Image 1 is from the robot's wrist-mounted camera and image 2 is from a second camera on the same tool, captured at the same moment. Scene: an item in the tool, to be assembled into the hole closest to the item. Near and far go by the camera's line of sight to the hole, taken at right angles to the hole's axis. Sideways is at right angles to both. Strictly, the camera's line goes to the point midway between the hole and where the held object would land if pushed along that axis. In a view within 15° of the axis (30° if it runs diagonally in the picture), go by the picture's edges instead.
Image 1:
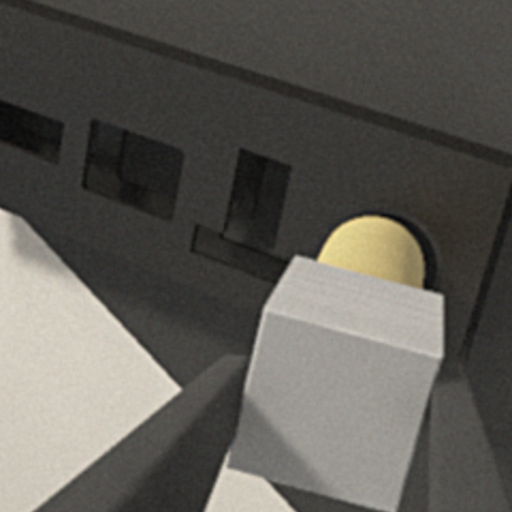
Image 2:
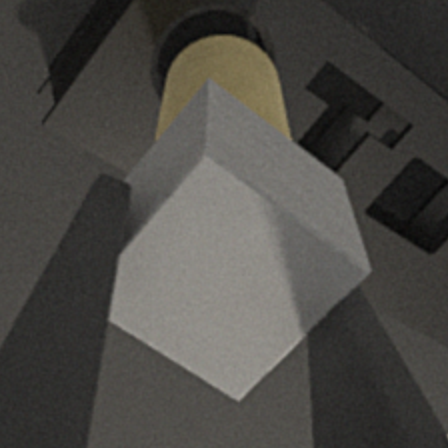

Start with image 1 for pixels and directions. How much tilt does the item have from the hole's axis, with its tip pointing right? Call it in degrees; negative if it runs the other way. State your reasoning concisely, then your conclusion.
Tip at [372, 265]
50 mm back along its center line: [354, 330]
If it were straight, that would be at [293, 324]
The difference has a component of 57.8 px right
At about 4.21 px/mm, that's 57.8 / 4.21 = 13.7 mm
Its tail end leans asin(13.7 / 50) = 16° that way, so its tip points left
Answer: -16
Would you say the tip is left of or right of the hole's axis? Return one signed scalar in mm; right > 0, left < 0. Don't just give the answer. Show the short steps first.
Tip at [372, 265], hole at [387, 264]
Gap along the axis ≈ 9.0 mm
Pushed straight in, it lands at [383, 257]
Its miss has a component of 3.5 px left
Scale that way ≈ 3.32 px/mm
Offset = 3.5 / 3.32 = 1.1 mm
Answer: -1.1
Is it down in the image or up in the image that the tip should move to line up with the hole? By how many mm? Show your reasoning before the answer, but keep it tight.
Tip at [372, 265], hole at [387, 264]
Gap along the axis ≈ 9.0 mm
Pushed straight in, it lands at [383, 257]
Its miss has a component of 7.3 px up in the image
Scale that way ≈ 3.39 px/mm
Offset = 7.3 / 3.39 = 2.2 mm
Answer: Down, 2.2 mm
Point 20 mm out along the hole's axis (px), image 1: [361, 284]
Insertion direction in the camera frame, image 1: [0.34, -0.20, 0.92]
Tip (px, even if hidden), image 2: [222, 89]
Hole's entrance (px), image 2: [213, 65]
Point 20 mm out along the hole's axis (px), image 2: [234, 99]
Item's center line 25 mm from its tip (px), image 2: [222, 125]
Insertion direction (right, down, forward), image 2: [-0.26, -0.53, 0.81]
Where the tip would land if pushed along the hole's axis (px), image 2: [214, 74]
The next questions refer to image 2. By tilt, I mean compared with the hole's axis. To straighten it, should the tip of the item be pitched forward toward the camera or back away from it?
The tip should be pitched forward toward the camera.
